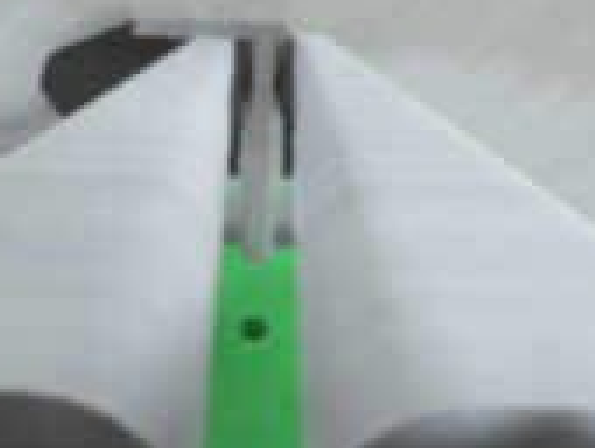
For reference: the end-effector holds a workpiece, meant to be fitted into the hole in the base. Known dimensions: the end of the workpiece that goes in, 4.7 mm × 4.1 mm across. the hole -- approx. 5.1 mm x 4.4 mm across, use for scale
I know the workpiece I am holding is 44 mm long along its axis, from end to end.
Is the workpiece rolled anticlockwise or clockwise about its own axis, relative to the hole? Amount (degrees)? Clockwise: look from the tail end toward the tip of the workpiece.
Unclear from this view: somewhere between 21 deg clockwise and 10 deg anticlockwise. A closer look or another angle would help.
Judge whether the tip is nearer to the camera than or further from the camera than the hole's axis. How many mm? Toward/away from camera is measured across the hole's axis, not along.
Further, 1 mm
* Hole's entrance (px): [253, 327]
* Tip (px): [256, 252]
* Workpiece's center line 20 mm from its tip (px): [260, 156]
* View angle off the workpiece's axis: 38 deg
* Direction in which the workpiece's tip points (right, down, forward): [-0.02, 0.76, 0.64]
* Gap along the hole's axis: 18 mm
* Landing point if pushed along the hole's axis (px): [253, 323]
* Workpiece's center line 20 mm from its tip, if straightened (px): [260, 156]
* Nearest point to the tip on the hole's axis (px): [255, 257]
